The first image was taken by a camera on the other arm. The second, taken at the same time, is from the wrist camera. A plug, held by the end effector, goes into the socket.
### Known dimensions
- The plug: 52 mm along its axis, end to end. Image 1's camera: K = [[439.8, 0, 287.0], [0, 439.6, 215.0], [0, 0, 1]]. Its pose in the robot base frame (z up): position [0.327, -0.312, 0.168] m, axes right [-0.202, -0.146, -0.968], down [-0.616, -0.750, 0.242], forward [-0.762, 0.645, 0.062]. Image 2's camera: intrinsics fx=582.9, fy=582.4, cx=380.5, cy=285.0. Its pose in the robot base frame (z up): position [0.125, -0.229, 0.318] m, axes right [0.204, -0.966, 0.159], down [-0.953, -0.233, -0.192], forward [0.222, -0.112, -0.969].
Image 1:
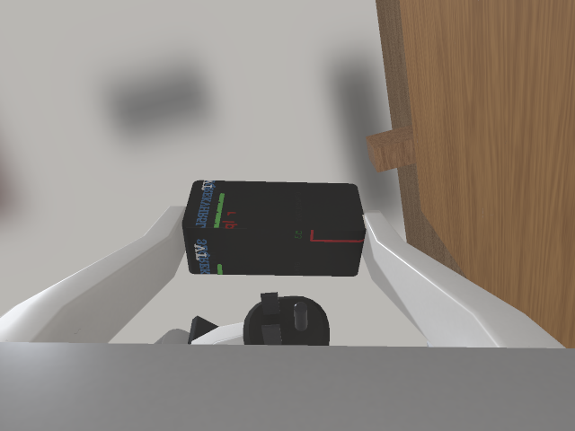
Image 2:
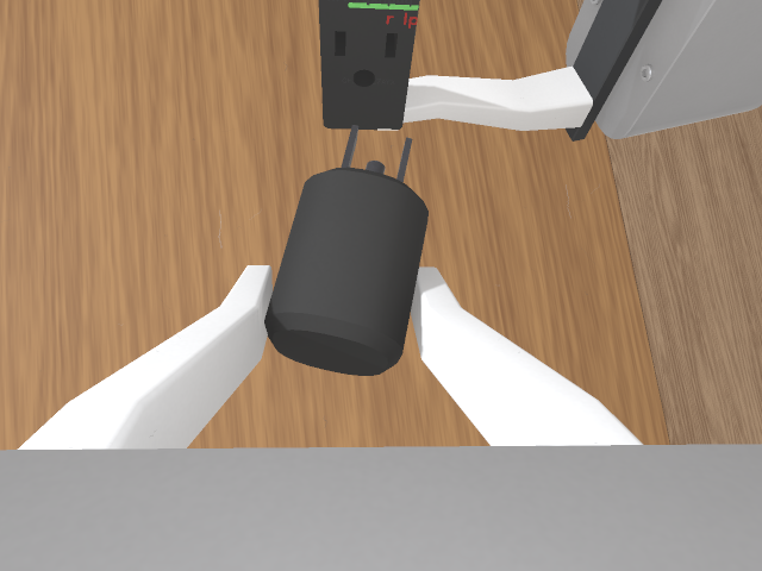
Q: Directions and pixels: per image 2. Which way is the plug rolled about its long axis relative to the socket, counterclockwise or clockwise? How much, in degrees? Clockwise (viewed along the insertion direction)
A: Clockwise, 3°
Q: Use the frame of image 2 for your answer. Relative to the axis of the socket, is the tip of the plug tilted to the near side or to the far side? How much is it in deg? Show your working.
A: If it were straight, the plug would be seen about 51° from end-on
It's seen about 55° from end-on
Its rear end leans 55 - 51 = 4° to the far side, so its tip points to the near side
Final answer: Near side, 4°
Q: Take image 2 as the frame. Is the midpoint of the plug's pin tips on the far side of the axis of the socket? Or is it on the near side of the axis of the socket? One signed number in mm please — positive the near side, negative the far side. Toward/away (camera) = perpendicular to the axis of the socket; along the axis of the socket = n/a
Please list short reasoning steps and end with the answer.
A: Image 2: tip at [378, 151], socket at [364, 61]
Image 1: tip at [284, 308], socket at [274, 248]
Let g be the gap along the axis, d the offset away from image 2's camera, and s the offset to the right in image 2
s ≈ 3.1 mm
In image 2 it looks 20.5 mm out along the axis: 0.68 g + 0.74 d - 0.01 s = 20.5
In image 1 it looks 3.8 mm across the axis (right is positive): 1.0 d - 0.06 s = 3.8
Solving: g = 25.9 mm, d = 4.0 mm
Final answer: -4.0
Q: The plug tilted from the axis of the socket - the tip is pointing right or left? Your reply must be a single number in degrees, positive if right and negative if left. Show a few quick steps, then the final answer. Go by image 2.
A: Tip at [378, 151]
50 mm back along its center line: [332, 345]
If it were straight, that would be at [383, 344]
The difference has a component of 51.5 px left
At about 4.81 px/mm, that's 51.5 / 4.81 = 10.7 mm
Its rear end leans asin(10.7 / 50) = 12° that way, so its tip points right
Final answer: 12
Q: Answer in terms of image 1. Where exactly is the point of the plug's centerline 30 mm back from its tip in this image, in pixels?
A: [287, 342]
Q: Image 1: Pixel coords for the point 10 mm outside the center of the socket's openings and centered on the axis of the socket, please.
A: [274, 270]
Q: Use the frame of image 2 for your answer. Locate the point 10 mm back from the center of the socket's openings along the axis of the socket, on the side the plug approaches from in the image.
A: [365, 90]
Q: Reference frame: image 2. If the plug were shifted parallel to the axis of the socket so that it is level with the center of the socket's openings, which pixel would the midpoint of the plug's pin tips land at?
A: [377, 72]
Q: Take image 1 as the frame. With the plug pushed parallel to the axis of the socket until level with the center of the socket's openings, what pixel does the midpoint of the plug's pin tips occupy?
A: [286, 255]
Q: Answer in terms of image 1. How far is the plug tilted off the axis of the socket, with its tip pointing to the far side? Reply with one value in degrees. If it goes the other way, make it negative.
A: -12
